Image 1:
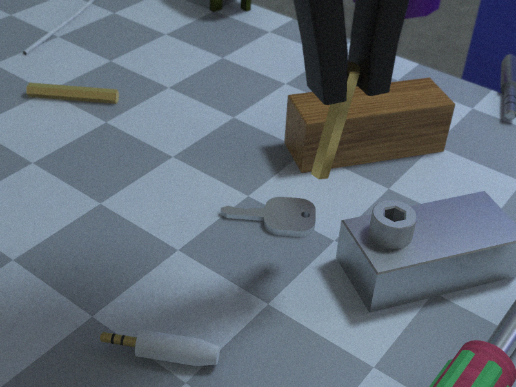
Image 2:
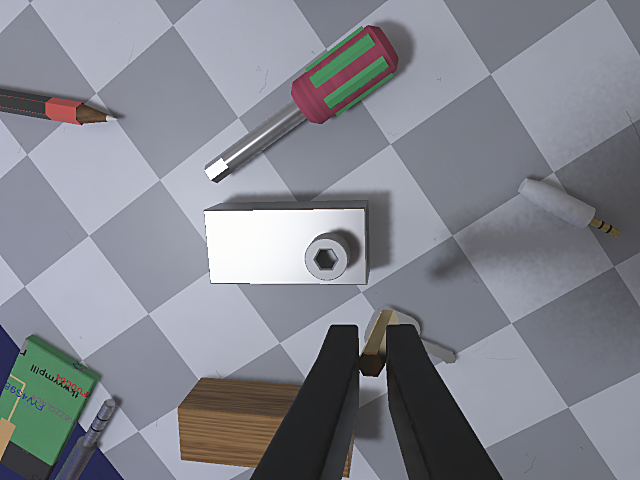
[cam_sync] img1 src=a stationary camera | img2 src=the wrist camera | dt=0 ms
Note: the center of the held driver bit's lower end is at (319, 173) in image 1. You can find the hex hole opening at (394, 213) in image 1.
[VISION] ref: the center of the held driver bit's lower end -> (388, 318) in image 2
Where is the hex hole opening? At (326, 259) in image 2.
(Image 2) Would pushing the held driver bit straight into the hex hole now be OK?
Not yet. Tilt the held driver bit's back end 6° right and 5° away from the camera, pivoting on its leading end. Shift the held driver bit 2.8 cm left and 1.3 cm towards the camera. Then guide it straight in.

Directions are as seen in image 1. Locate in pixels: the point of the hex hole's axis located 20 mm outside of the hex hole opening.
(403, 171)

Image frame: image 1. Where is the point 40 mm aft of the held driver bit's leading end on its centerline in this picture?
(344, 88)

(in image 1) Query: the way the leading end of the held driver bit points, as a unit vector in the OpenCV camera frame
[-0.15, 0.71, 0.68]

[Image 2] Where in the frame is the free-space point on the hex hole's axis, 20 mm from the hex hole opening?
(317, 274)

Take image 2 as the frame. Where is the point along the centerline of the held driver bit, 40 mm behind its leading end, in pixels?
(374, 353)

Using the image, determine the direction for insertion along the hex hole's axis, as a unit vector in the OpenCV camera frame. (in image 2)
[0.15, -0.22, 0.96]

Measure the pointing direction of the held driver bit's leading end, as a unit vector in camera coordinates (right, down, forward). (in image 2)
[0.23, -0.10, 0.97]

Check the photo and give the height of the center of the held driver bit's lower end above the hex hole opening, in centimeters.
1.0 cm

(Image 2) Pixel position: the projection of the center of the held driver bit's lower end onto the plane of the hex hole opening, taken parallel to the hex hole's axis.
(388, 309)

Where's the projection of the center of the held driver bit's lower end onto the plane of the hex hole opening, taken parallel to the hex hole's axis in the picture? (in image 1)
(317, 193)
